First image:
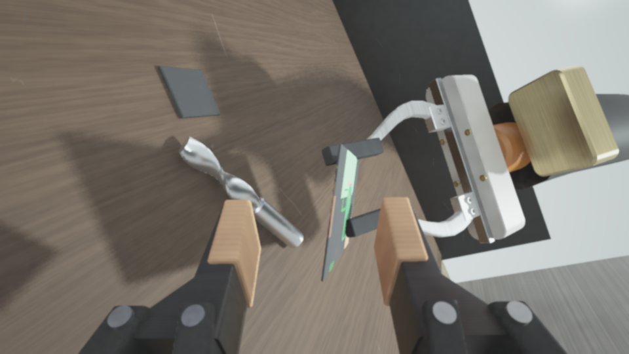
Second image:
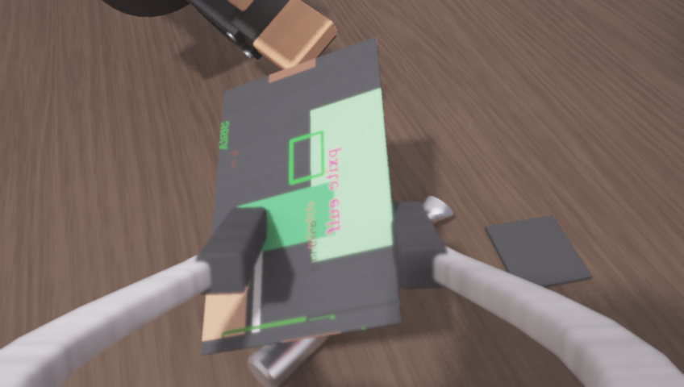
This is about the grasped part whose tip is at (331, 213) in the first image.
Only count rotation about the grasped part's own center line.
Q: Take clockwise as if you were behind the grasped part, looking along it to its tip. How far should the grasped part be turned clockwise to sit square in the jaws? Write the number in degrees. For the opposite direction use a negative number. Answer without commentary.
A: 24
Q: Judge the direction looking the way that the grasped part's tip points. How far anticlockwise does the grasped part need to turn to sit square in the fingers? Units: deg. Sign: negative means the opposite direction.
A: -24
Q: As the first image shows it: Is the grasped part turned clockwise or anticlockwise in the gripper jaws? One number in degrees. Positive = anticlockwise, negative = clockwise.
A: -24
